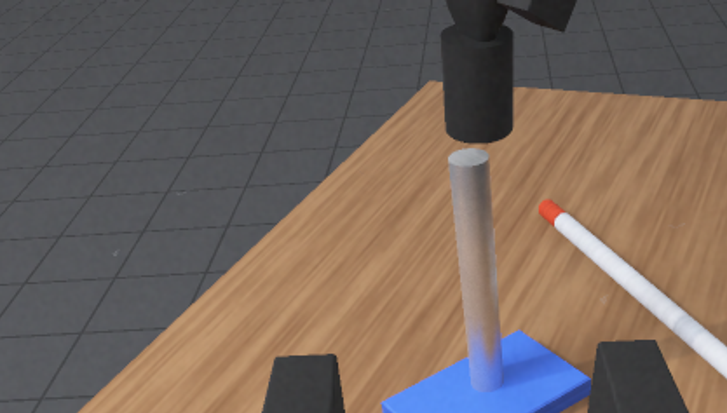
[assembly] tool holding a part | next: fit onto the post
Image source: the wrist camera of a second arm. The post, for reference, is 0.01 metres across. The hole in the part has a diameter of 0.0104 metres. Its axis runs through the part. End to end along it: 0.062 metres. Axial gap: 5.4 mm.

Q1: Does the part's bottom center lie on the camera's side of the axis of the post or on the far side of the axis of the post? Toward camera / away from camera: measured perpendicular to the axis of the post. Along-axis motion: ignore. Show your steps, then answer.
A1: Bottom at (479, 129), post at (468, 157)
Gap along the axis ≈ 5.4 mm
Pushed straight on, it lands at (480, 150)
Its miss has a component of 5.6 px away from the camera
Scale that way ≈ 1.77 px/mm
Offset = 5.6 / 1.77 = 3.2 mm
Answer: Far side

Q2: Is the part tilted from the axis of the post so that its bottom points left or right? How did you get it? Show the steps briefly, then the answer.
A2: Bottom at (479, 129)
20 mm back along its center line: (477, 42)
If it were straight, that would be at (472, 41)
The difference has a component of 4.2 px right
At about 4.48 px/mm, that's 4.2 / 4.48 = 0.9 mm
Its tail end leans asin(0.9 / 20) = 3° that way, so its bottom points left
Answer: Left

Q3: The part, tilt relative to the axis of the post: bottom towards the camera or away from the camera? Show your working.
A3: Bottom at (479, 129)
20 mm back along its center line: (477, 42)
If it were straight, that would be at (472, 41)
The difference has a component of 1.2 px towards the camera
At about 1.48 px/mm, that's 1.2 / 1.48 = 0.8 mm
Its tail end leans asin(0.8 / 20) = 2° that way, so its bottom points away from the camera
Answer: Away
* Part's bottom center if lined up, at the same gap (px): (466, 135)
